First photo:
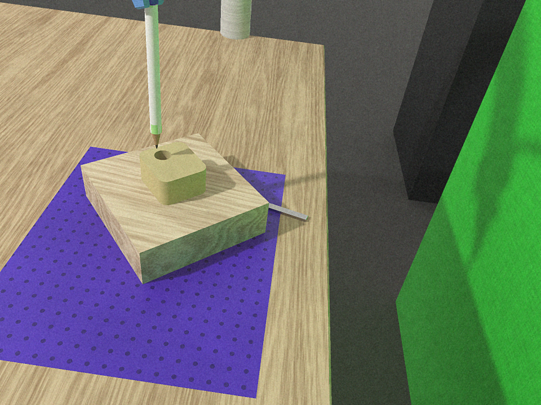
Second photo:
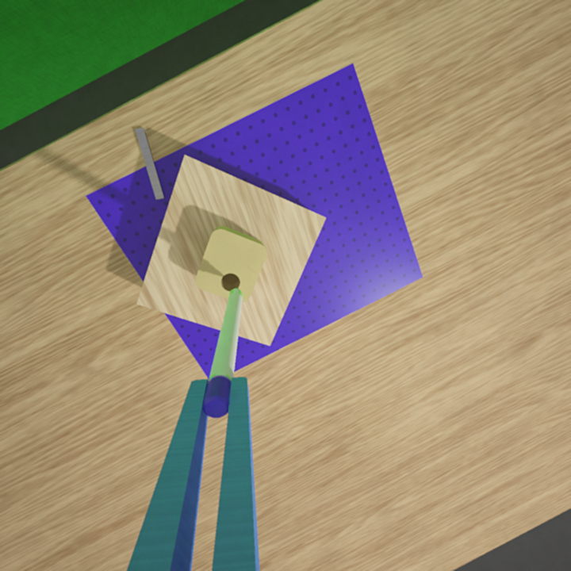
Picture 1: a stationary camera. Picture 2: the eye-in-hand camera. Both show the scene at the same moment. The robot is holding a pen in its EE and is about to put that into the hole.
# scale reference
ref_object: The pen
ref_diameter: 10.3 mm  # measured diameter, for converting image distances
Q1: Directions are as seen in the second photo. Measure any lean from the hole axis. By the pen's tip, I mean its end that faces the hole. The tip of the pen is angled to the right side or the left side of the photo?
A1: It is angled to the right side.

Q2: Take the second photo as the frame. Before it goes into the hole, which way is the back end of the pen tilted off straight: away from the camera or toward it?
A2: The back end is tilted 2° away from the camera.

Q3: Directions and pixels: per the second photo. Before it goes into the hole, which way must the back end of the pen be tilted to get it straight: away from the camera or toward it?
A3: The back end must be tilted 2° toward the camera.
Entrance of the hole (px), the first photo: [162, 155]
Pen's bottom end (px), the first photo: [156, 148]
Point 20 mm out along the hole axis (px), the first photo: [161, 137]
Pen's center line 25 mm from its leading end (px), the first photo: [155, 124]
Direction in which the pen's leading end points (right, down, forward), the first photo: [-0.11, 0.80, 0.59]
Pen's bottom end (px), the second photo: [237, 287]
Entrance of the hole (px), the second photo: [230, 282]
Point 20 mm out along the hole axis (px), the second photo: [230, 289]
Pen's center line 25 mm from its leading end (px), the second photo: [235, 298]
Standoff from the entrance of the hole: 10.2 mm
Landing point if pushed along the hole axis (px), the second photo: [237, 284]
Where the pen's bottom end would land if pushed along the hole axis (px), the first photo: [157, 157]
